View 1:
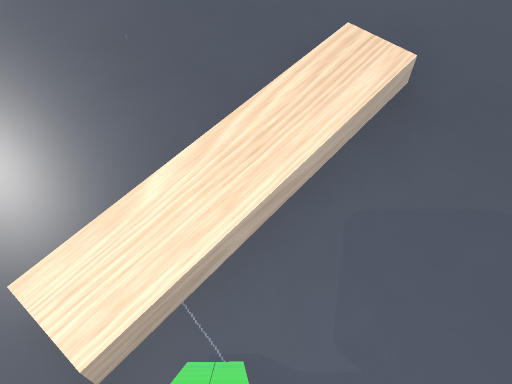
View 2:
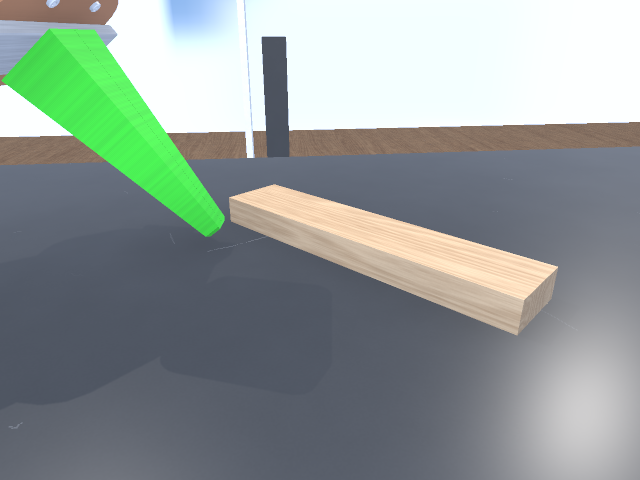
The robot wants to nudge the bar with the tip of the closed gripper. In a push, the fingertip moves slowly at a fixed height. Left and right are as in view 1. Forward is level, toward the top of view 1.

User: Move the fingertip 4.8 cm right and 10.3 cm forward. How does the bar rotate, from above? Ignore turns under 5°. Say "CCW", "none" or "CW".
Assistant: CCW
